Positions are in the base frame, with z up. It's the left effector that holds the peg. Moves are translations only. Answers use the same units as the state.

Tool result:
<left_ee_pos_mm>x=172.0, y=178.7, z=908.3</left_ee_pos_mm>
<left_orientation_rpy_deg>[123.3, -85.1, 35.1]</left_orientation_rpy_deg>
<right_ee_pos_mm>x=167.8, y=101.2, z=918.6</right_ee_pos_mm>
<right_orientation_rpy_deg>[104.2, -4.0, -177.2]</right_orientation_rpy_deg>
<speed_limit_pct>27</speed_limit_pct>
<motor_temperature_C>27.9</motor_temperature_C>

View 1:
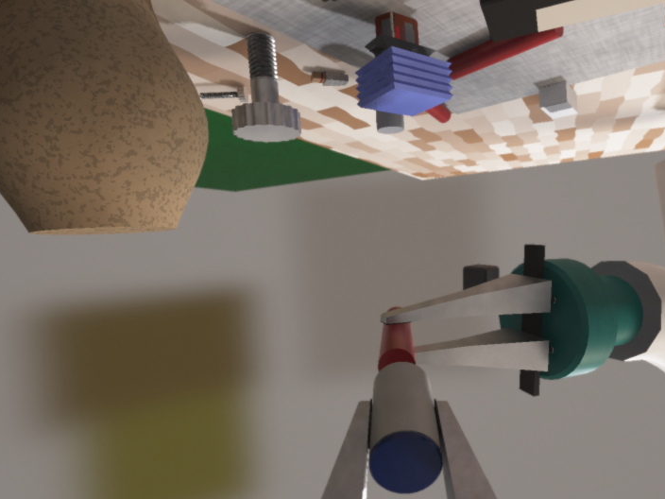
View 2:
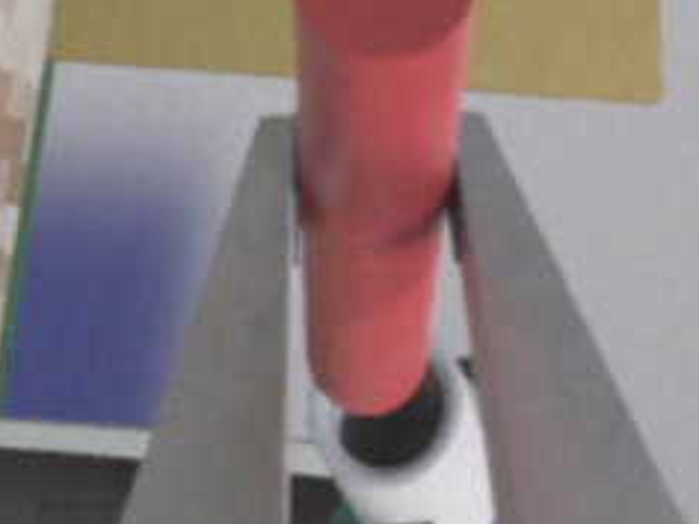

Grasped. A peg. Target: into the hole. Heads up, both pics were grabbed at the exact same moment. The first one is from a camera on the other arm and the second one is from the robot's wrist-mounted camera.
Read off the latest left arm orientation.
[123.3, -85.1, 35.1]
